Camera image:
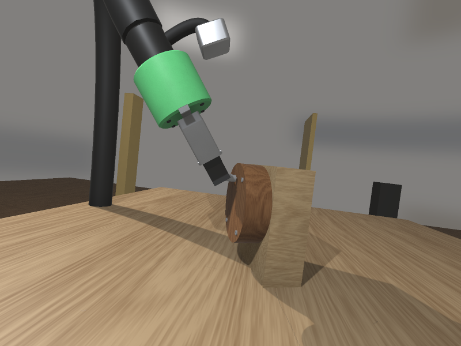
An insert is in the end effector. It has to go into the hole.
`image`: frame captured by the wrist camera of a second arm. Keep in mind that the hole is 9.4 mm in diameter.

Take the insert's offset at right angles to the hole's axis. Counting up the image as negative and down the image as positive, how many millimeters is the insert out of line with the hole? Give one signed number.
-5 mm
